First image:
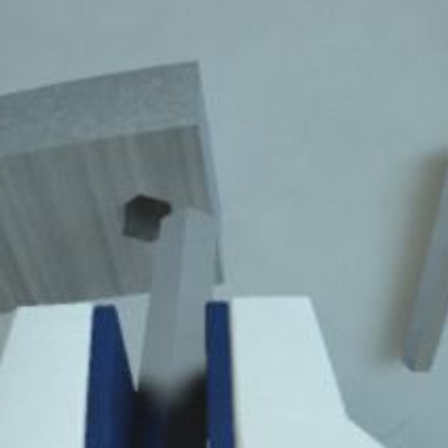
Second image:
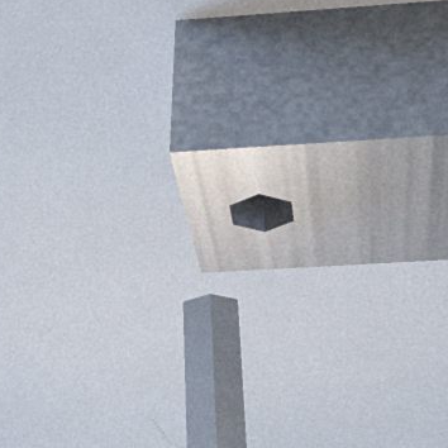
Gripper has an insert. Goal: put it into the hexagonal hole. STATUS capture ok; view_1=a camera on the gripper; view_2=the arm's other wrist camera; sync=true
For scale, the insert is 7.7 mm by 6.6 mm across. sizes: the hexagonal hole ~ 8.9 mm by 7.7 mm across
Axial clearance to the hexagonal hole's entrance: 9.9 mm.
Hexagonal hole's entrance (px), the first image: (145, 219)
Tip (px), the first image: (189, 230)
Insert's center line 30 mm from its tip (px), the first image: (172, 410)
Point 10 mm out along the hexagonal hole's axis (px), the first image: (142, 264)
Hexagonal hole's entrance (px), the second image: (261, 213)
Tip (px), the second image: (210, 306)
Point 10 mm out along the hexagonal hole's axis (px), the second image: (263, 285)
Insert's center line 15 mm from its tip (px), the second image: (215, 428)
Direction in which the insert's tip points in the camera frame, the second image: [-0.05, -0.81, 0.59]
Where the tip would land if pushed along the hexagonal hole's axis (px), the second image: (211, 235)
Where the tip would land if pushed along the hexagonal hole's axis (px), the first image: (189, 186)
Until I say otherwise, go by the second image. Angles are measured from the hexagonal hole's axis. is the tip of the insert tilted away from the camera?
no
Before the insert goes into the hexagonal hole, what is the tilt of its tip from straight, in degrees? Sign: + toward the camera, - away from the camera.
+3°
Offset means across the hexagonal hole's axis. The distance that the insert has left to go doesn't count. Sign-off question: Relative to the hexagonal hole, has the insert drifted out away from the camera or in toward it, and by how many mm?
Out away from the camera, 5.3 mm
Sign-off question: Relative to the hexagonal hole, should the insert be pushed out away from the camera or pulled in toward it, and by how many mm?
In toward the camera, 5.3 mm
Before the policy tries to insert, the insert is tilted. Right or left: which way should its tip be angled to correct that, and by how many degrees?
Right, 3 degrees
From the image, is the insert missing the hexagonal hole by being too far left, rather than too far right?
Yes
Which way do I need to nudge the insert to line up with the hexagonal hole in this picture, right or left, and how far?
Right, 6.4 mm
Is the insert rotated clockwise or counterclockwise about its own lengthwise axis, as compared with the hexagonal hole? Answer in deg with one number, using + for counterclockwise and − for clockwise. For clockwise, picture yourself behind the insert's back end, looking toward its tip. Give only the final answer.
-6
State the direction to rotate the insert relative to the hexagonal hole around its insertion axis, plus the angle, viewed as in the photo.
counterclockwise, 6°
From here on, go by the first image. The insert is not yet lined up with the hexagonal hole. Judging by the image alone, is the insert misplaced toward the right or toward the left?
Toward the right
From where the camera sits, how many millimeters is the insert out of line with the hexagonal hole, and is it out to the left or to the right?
5.8 mm, to the right
